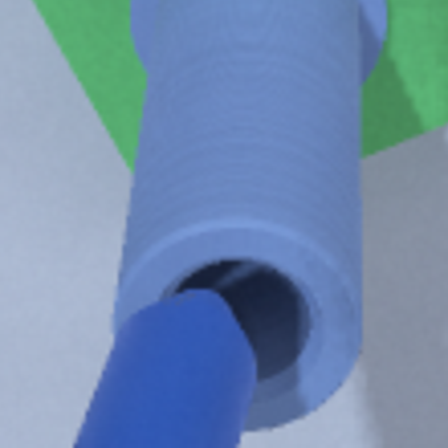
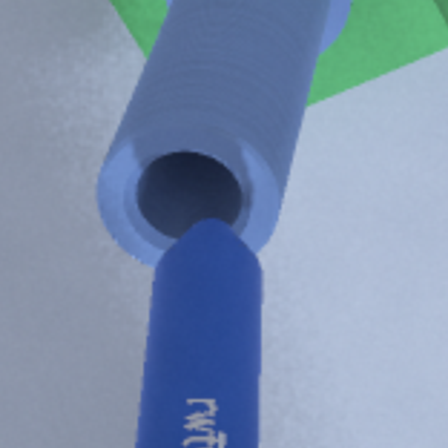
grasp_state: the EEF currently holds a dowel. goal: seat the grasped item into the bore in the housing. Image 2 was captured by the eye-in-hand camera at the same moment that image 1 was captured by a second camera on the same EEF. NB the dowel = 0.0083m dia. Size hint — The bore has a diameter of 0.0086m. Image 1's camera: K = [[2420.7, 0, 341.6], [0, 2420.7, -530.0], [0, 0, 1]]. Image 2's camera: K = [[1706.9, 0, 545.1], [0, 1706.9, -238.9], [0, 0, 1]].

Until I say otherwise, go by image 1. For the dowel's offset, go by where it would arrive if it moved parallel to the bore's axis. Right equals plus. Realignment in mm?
2.2 mm
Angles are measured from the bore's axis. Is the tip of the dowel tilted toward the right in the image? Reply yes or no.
yes
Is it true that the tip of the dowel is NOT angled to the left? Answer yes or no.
yes
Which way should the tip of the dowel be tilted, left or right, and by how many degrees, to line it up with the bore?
Left, 8 degrees
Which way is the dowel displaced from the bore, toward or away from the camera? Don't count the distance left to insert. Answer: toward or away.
toward
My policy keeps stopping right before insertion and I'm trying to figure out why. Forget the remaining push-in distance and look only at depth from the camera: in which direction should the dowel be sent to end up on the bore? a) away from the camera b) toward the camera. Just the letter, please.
a
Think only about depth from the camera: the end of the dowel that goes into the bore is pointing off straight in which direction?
Away from the camera
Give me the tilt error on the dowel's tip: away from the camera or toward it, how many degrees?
Away from the camera, 3°
